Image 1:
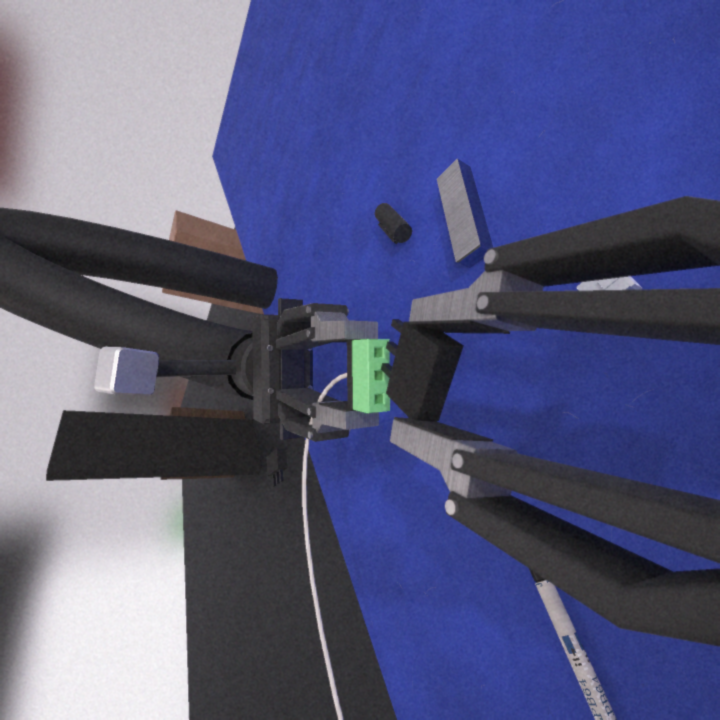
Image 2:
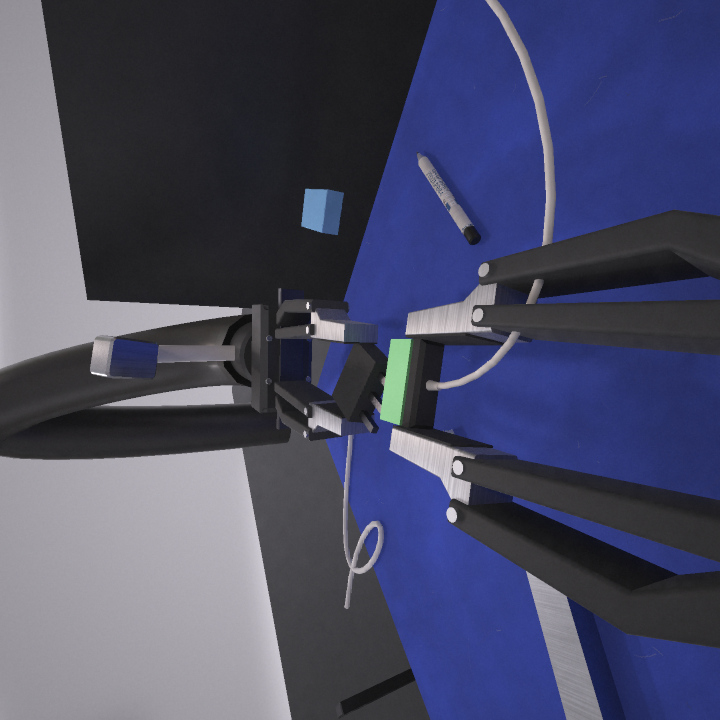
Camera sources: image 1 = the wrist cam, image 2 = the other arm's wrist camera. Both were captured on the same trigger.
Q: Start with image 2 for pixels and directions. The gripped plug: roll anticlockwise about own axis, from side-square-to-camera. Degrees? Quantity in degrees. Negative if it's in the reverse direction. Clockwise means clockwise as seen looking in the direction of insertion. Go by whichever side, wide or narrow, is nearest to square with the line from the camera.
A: -35
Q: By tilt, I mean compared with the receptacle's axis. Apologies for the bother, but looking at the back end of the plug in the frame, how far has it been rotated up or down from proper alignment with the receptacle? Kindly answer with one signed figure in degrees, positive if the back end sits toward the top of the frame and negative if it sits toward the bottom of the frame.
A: +26°
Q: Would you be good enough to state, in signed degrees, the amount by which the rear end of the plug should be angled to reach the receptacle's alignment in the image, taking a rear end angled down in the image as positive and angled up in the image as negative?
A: +26°
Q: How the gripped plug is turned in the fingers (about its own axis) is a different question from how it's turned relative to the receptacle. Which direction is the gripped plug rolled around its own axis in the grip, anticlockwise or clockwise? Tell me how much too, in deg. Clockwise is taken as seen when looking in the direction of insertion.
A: 12° anticlockwise
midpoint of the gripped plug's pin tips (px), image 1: (389, 344)
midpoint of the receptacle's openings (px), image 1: (379, 375)
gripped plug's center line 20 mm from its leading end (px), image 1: (411, 363)
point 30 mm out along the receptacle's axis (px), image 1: (416, 378)
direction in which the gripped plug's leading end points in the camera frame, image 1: [-0.45, -0.45, 0.77]
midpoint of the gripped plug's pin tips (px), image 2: (384, 411)
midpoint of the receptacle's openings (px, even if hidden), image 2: (396, 380)
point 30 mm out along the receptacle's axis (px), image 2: (364, 375)
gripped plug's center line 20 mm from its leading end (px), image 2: (367, 389)
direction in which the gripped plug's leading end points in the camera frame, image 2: [0.40, 0.48, -0.78]
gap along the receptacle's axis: 7.8 mm
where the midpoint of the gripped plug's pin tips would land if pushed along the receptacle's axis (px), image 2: (393, 413)
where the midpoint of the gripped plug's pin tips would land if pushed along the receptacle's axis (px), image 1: (380, 345)
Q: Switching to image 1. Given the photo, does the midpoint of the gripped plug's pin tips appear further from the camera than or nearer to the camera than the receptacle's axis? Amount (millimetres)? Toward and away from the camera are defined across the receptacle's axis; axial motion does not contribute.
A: 0.5 mm further
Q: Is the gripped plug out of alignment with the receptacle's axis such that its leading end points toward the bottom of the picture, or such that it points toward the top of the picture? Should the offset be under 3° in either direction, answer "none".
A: up
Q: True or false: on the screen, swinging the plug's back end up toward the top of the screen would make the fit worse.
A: False
